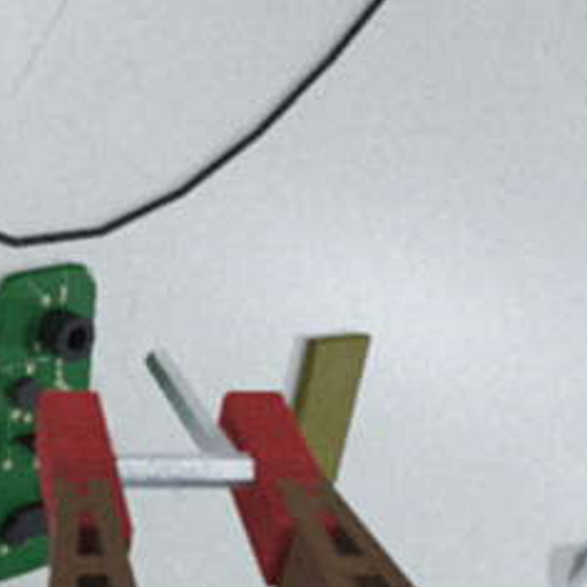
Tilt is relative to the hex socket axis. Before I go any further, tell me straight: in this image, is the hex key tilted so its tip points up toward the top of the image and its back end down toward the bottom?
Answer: Yes
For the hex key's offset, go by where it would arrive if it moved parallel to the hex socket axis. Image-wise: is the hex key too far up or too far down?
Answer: Too far up
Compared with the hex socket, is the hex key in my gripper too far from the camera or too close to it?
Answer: It's too close to the camera.
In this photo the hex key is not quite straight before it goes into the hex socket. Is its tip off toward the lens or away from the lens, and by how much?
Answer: Away from the lens, 28.4°
